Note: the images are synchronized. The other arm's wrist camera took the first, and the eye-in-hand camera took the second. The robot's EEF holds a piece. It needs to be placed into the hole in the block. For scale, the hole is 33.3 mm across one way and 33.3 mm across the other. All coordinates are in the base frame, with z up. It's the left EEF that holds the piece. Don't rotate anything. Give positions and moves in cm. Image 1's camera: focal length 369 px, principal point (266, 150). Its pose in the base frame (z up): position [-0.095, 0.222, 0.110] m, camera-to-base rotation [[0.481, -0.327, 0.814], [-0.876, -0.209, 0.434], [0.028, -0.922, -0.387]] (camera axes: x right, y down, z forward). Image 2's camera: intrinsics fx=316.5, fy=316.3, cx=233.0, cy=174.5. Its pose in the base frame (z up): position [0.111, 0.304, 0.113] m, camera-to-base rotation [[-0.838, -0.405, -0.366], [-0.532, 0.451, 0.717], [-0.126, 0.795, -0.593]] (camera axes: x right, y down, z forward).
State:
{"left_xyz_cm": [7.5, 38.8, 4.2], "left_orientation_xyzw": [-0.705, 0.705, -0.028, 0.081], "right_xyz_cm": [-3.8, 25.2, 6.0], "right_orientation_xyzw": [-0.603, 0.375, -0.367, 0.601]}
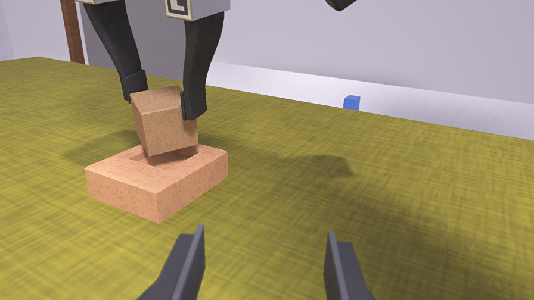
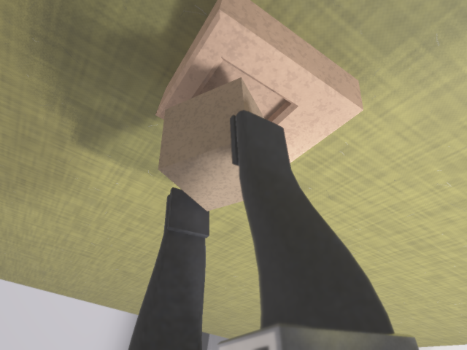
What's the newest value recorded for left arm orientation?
[-0.705, 0.705, -0.028, 0.081]

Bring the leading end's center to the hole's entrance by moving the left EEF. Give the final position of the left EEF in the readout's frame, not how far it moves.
[7.0, 38.7, 3.4]

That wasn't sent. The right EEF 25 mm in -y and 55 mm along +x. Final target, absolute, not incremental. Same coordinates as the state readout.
[1.7, 22.7, 6.0]
